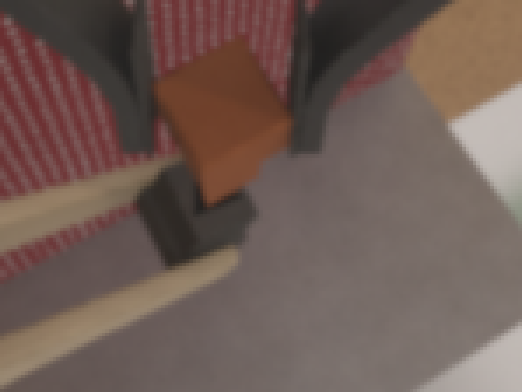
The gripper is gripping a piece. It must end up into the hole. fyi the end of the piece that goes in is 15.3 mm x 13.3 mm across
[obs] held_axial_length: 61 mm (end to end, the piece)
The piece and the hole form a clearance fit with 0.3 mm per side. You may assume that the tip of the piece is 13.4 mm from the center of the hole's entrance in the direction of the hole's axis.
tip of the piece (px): (224, 176)
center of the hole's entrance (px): (211, 191)
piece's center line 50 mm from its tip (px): (222, 117)
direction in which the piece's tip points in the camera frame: [0.00, 0.32, 0.95]
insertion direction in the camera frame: [-0.31, 0.47, 0.83]
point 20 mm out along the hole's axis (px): (234, 160)
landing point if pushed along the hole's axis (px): (209, 196)
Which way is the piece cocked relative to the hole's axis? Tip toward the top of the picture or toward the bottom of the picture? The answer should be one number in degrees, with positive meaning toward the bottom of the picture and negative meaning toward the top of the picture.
-11
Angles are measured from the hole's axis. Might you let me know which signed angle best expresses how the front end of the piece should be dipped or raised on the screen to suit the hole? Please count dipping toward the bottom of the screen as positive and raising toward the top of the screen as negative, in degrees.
+11°
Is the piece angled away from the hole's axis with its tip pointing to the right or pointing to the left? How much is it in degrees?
right, 18 degrees
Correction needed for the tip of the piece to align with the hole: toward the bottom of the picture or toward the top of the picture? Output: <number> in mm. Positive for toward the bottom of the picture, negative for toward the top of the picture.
-1.6
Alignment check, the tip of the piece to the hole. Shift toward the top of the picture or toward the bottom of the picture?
up
